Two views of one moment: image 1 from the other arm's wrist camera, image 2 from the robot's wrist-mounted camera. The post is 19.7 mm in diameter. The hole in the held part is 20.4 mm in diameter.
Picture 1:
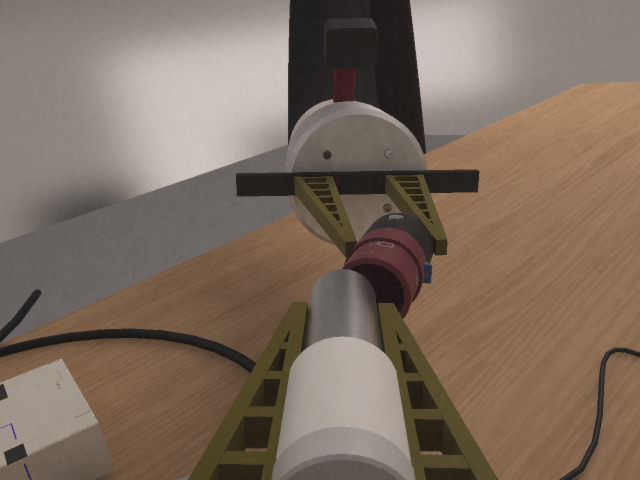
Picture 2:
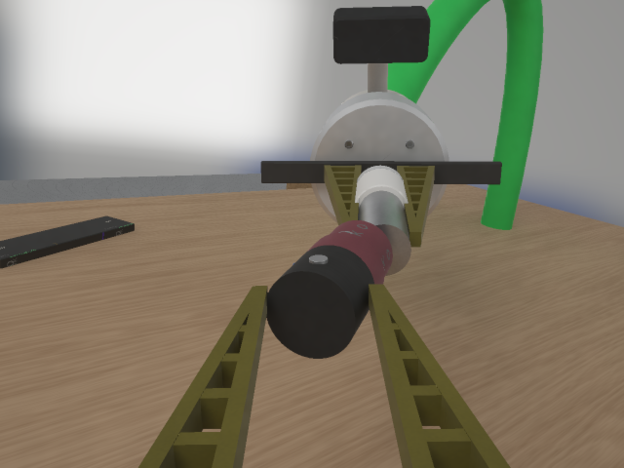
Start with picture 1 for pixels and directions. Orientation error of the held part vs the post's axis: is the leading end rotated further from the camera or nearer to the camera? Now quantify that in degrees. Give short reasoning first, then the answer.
Leading end at (370, 295)
50 mm back along its center line: (397, 248)
If it were straight, that would be at (364, 245)
The difference has a component of 3.3 px further from the camera
At about 2.49 px/mm, that's 3.3 / 2.49 = 1.3 mm
Its rear end leans asin(1.3 / 50) = 1° that way, so its leading end points nearer to the camera
=> nearer, 1°
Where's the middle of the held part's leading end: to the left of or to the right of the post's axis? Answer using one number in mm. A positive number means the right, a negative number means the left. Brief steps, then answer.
Leading end at (370, 295), post at (342, 300)
Gap along the axis ≈ 3.1 mm
Pushed straight on, it lands at (371, 299)
Its miss has a component of 28.8 px to the right
Scale that way ≈ 3.35 px/mm
Offset = 28.8 / 3.35 = 8.6 mm
=> 8.6
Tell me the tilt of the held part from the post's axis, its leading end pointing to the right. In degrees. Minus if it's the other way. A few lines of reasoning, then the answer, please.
Leading end at (370, 295)
50 mm back along its center line: (397, 248)
If it were straight, that would be at (364, 245)
The difference has a component of 32.5 px to the right
At about 2.63 px/mm, that's 32.5 / 2.63 = 12.4 mm
Its rear end leans asin(12.4 / 50) = 14° that way, so its leading end points to the left
=> -14
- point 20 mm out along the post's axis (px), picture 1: (342, 276)
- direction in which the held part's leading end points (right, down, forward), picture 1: [-0.28, 0.28, -0.92]
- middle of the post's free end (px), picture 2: (383, 250)
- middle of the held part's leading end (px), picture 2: (359, 252)
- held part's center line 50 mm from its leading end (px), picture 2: (311, 312)
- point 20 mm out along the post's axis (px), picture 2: (384, 271)
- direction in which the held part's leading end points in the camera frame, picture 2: [0.34, -0.31, 0.89]
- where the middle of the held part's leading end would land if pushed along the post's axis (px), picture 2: (359, 249)
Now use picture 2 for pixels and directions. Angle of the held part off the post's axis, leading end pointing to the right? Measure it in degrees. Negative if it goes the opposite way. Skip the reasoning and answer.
14
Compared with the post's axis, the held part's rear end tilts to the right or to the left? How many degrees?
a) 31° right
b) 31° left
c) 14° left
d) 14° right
c
